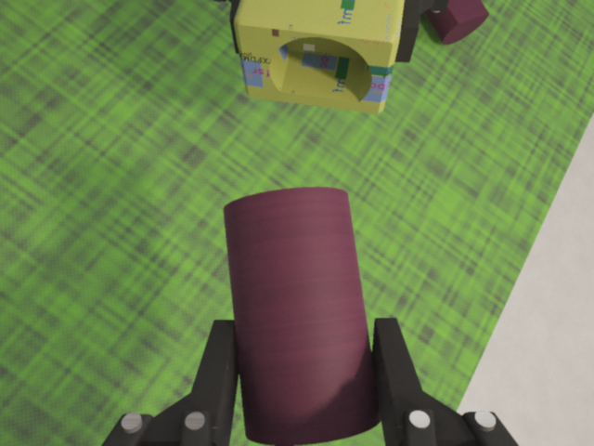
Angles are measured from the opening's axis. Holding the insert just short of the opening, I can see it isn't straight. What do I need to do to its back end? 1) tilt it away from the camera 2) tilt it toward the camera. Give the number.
2
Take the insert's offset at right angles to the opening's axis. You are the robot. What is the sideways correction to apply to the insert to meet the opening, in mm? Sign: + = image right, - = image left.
+2.6 mm
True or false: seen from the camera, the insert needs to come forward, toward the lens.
False
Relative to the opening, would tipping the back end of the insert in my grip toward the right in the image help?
No
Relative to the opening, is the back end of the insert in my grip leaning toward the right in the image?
Yes
